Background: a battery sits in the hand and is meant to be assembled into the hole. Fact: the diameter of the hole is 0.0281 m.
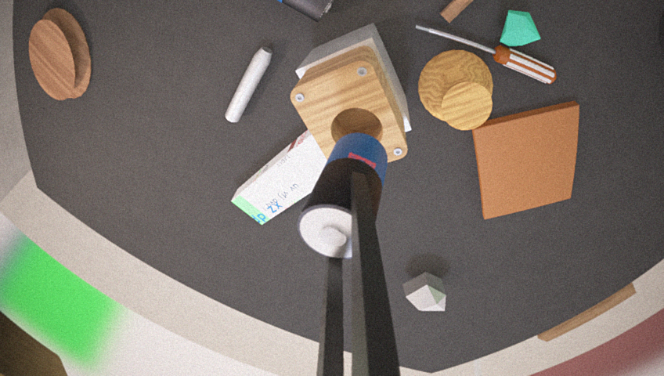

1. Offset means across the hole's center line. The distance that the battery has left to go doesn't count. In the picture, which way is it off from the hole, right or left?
right
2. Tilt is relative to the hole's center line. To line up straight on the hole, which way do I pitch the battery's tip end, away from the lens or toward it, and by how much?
Toward the lens, 2°
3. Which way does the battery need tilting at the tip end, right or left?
Left
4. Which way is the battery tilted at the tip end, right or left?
Right
